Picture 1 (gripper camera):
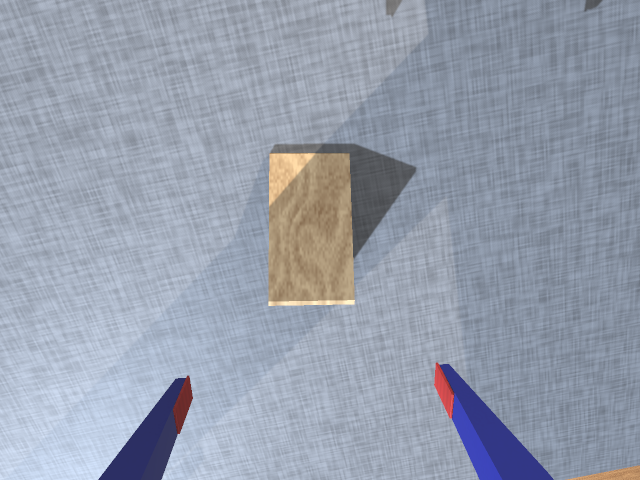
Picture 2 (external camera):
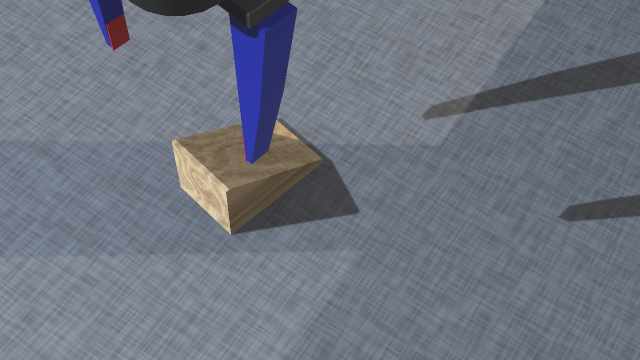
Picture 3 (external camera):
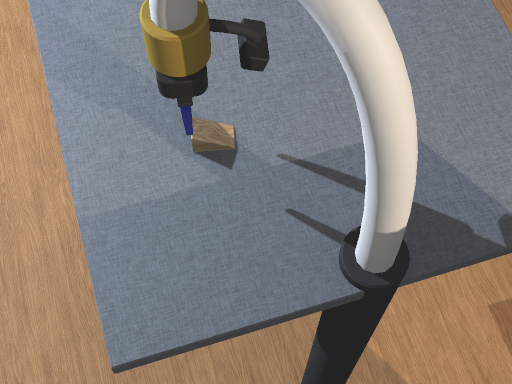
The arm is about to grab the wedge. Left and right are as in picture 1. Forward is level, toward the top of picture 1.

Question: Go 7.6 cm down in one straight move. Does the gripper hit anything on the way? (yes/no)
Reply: no
